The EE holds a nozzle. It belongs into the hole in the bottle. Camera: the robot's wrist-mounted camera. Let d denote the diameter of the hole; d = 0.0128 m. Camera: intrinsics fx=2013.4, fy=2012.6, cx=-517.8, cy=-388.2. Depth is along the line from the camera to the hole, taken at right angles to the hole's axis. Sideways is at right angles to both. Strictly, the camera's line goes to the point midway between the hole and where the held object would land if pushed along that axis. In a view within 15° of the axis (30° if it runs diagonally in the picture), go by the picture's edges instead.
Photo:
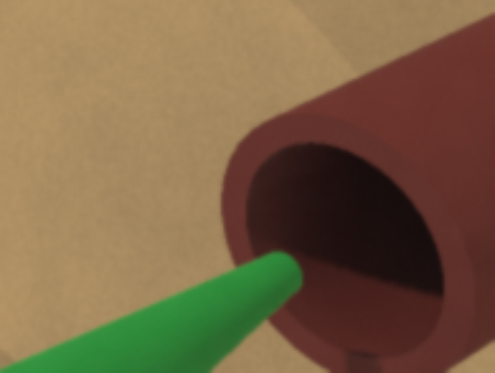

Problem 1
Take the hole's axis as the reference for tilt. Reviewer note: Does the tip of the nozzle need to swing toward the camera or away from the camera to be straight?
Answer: The tip needs to swing 2° toward the camera.
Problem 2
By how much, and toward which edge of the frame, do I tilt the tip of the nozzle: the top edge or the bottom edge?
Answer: 3° toward the bottom edge
